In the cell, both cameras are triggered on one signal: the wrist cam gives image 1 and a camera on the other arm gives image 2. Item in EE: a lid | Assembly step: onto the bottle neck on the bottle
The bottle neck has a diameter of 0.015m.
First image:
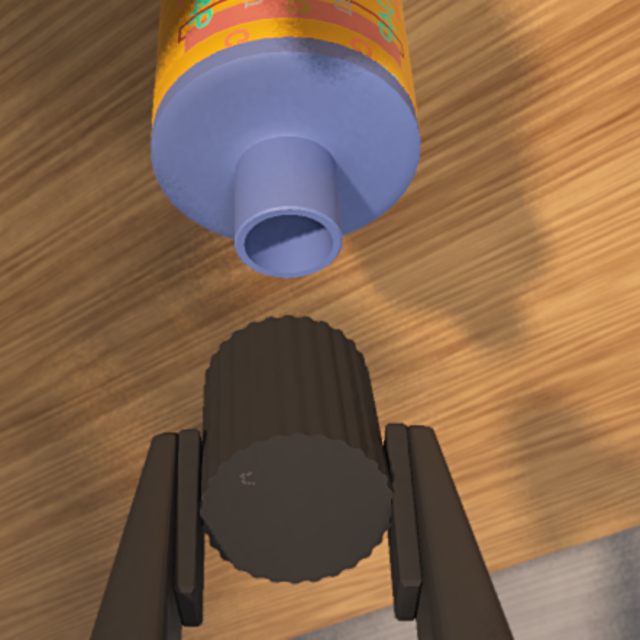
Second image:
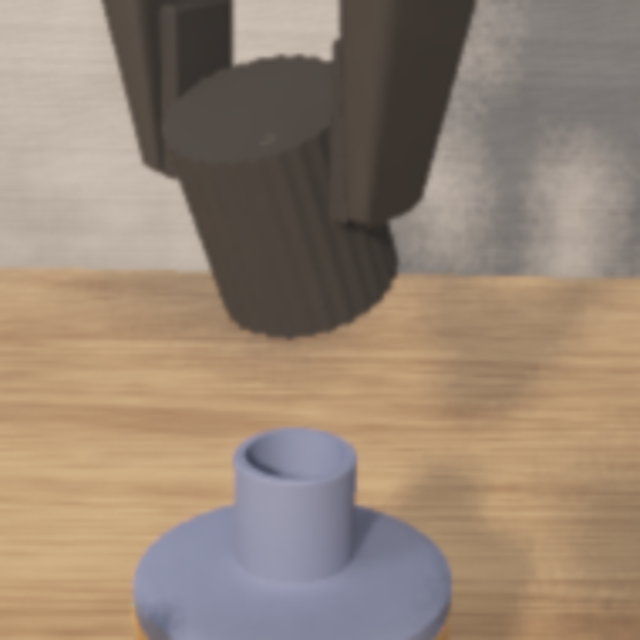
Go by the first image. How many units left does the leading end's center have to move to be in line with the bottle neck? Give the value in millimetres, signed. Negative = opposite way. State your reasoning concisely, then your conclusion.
Leading end at (286, 386), bottle neck at (288, 244)
Gap along the axis ≈ 22.3 mm
Pushed straight on, it lands at (283, 252)
Its miss has a component of 5.7 px left
Scale that way ≈ 7.22 px/mm
Offset = 5.7 / 7.22 = 0.8 mm
Answer: -0.8
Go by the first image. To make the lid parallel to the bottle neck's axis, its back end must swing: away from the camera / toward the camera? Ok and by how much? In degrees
22 degrees away
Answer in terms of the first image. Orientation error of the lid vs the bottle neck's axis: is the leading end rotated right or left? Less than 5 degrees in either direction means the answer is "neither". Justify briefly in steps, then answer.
Leading end at (286, 386)
20 mm back along its center line: (295, 488)
If it were straight, that would be at (291, 531)
The difference has a component of 5.4 px right
At about 8.82 px/mm, that's 5.4 / 8.82 = 0.6 mm
Its back end leans asin(0.6 / 20) = 2° that way, so its leading end points left
Answer: neither
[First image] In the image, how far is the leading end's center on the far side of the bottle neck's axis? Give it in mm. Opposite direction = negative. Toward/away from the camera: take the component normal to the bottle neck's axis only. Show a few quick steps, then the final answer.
The first image: leading end at (286, 386), bottle neck at (288, 244)
The second image: leading end at (311, 279), bottle neck at (295, 454)
Let g be the gap along the axis, d the offset away from the first image's camera, and s the offset to the right in the first image
s ≈ -0.8 mm
In the first image it looks 17.9 mm out along the axis: 0.76 g + 0.65 d = 17.9
In the second image it looks 1.6 mm across the axis (right is positive): 0.62 d - 0.79 s = 1.6
Solving: g = 22.2 mm, d = 1.6 mm
Answer: +1.6
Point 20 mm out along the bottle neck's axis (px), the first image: (292, 364)
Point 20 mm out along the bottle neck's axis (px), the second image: (297, 300)
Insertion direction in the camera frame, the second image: [-0.04, 0.92, 0.39]
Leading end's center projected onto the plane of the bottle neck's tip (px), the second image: (308, 451)
